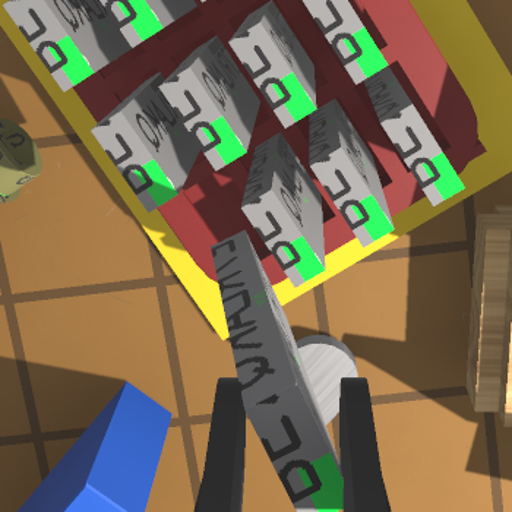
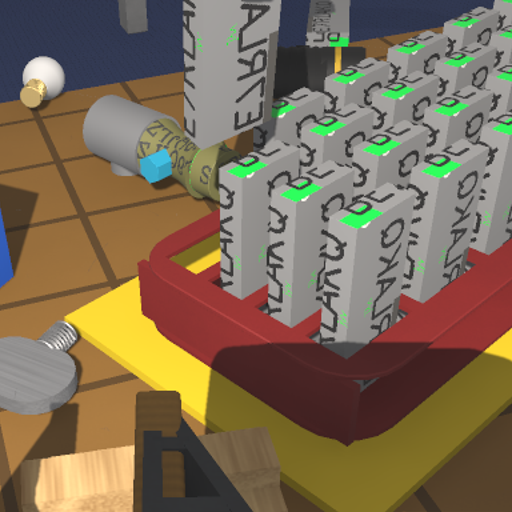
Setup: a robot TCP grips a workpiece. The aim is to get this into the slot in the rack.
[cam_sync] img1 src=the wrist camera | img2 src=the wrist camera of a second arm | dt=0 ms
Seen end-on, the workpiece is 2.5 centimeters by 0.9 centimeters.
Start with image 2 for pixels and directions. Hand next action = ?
Swing the workpiece's back end 2° left and 12° farther from the camera, pivoting on its leading end. Roll it 10° counterclockwise, as seen from its back end. Move the workpiece 4.8 mm left and 7.9 mm farther from the camera. Then guide it straight in.

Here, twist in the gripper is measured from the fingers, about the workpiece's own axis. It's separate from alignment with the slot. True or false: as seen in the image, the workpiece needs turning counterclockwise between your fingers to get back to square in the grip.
False

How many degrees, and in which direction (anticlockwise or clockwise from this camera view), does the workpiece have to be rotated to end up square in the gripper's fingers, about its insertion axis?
23°, clockwise
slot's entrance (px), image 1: [231, 221]
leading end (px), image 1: [248, 281]
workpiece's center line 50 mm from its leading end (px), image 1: [286, 407]
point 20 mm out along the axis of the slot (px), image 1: [224, 247]
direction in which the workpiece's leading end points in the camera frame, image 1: [-0.19, -0.18, 0.96]
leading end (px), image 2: [227, 127]
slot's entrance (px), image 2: [214, 246]
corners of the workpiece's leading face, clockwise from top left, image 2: [184, 134], [252, 105], [270, 119], [201, 150]
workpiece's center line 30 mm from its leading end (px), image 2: [231, 35]
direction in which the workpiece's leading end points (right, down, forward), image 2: [0.04, 0.65, 0.76]
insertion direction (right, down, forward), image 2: [0.06, 0.79, 0.61]
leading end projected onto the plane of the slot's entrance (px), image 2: [228, 259]
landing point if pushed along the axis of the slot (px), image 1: [260, 211]
